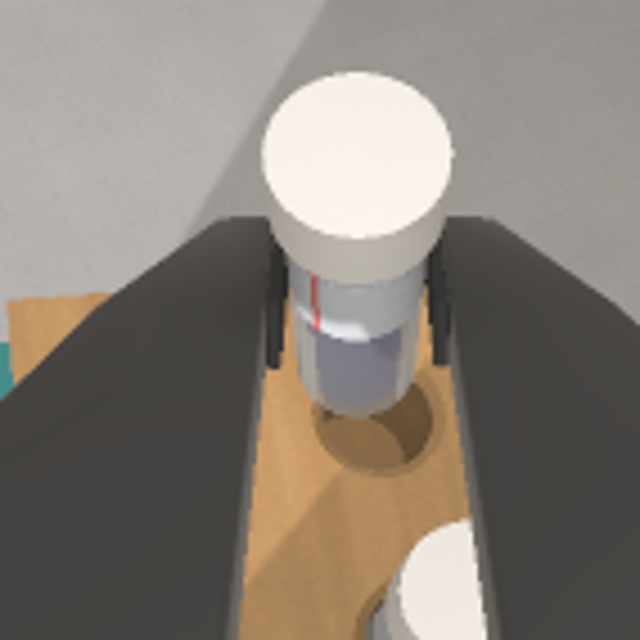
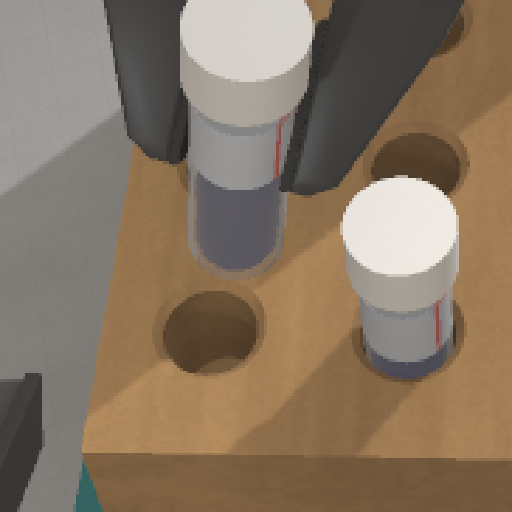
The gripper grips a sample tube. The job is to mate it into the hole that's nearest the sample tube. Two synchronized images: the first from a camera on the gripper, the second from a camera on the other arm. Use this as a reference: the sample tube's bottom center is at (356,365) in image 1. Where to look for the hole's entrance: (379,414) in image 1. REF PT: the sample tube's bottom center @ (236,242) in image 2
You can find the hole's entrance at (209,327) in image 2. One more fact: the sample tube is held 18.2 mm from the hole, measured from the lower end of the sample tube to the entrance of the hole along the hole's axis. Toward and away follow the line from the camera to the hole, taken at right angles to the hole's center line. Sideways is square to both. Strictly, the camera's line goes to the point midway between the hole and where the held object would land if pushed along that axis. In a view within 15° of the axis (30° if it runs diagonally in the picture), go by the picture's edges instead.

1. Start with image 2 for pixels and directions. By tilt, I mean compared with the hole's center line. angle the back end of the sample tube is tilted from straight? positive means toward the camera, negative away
+4°

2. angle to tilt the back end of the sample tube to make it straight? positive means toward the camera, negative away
-4°
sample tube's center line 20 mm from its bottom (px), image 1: (356,277)
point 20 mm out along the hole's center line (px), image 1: (413,346)
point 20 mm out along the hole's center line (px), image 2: (187,237)
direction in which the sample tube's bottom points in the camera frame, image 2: [-0.10, 0.63, 0.77]
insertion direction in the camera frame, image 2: [0.03, 0.67, 0.75]
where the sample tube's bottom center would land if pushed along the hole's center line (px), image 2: (252,323)
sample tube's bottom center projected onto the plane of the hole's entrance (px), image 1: (330,425)
